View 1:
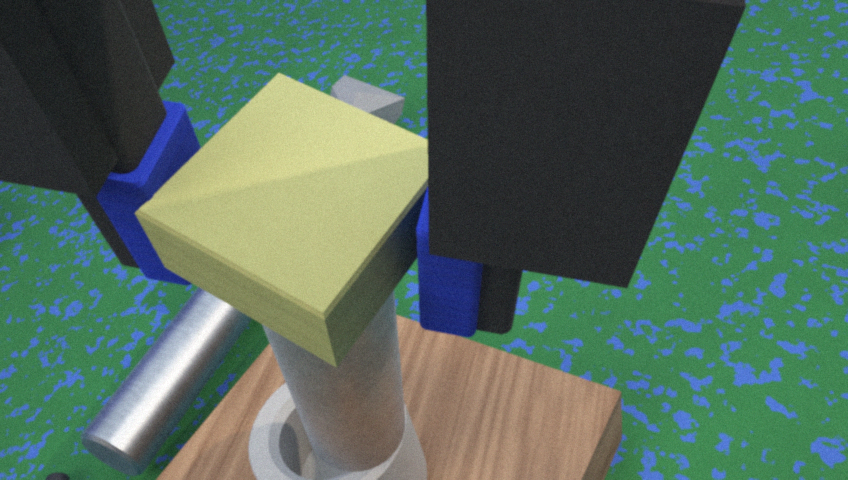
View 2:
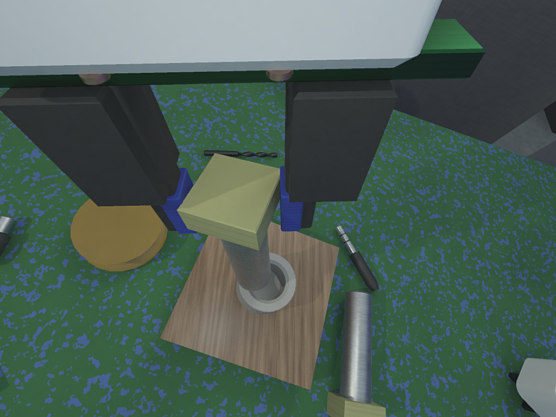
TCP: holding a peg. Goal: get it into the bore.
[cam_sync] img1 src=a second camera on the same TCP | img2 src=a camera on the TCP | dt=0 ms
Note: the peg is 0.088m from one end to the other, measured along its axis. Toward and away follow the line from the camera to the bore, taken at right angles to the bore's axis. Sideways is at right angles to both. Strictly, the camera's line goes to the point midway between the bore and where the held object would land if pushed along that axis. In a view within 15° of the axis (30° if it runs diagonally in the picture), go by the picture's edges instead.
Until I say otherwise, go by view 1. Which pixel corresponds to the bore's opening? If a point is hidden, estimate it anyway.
(326, 427)
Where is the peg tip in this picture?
(357, 424)
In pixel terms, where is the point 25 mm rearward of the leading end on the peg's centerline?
(346, 379)
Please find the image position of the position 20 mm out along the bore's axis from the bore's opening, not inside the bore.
(301, 379)
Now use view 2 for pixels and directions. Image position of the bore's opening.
(268, 280)
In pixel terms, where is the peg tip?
(254, 274)
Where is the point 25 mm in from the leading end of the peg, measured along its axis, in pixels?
(250, 258)
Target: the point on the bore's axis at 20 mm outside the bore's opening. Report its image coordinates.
(274, 275)
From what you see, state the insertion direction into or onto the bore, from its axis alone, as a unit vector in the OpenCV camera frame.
[-0.21, 0.42, 0.88]
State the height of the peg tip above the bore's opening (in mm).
7
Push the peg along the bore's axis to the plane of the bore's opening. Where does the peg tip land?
(252, 276)
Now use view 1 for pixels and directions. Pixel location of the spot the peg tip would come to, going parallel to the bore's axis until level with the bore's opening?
(364, 441)
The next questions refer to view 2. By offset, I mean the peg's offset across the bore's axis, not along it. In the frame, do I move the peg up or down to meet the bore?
down
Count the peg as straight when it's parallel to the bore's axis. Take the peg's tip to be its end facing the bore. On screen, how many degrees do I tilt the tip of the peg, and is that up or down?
9°, up
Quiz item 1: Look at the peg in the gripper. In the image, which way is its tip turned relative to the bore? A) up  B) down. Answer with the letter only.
B
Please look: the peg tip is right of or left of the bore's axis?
Left
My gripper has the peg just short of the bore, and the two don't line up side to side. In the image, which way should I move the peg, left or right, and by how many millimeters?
Right, 11 mm
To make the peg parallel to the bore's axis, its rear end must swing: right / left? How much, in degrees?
13° right
